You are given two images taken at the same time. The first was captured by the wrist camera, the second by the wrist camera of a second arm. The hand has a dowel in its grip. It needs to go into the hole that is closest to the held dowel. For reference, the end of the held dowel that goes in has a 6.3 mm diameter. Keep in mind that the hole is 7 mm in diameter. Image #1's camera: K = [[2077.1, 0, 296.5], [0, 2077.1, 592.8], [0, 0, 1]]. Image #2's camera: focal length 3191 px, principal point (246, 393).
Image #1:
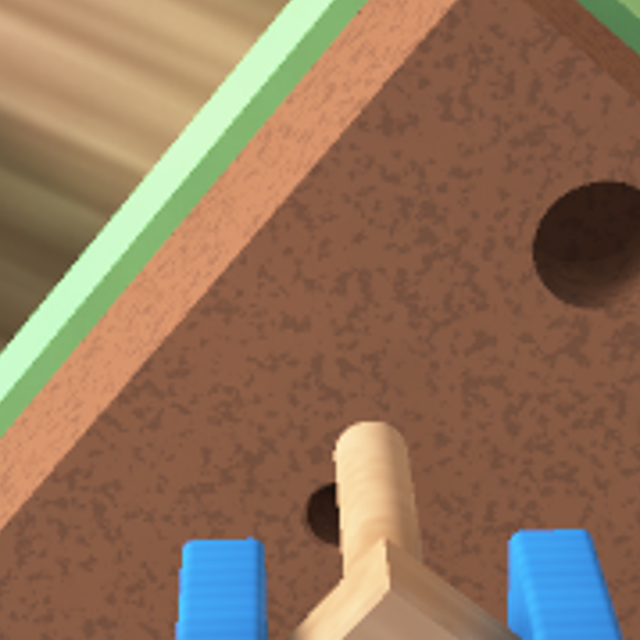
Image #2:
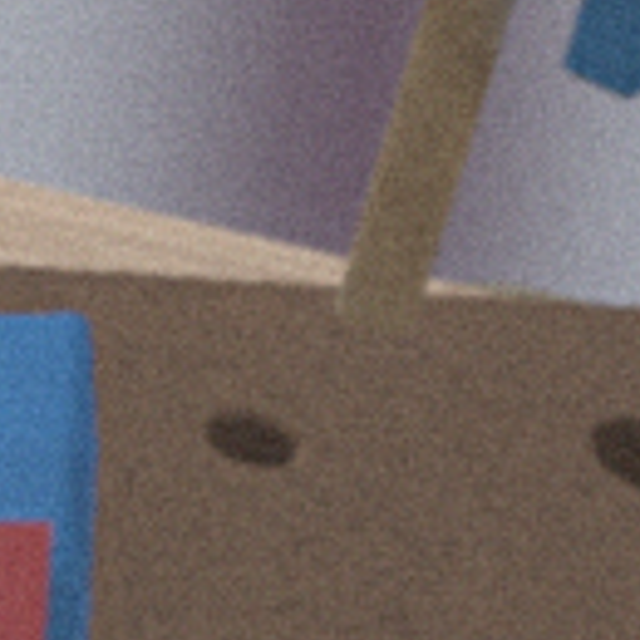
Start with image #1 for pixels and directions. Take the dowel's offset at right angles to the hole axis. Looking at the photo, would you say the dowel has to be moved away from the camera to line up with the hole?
Yes
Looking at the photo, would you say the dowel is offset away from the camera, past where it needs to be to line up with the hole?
No
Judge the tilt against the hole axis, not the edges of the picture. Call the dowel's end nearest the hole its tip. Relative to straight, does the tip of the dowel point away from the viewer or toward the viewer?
away
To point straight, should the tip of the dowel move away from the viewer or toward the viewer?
toward
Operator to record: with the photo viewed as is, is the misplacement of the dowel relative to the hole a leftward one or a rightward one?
Rightward
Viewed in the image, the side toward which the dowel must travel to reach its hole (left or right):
Left
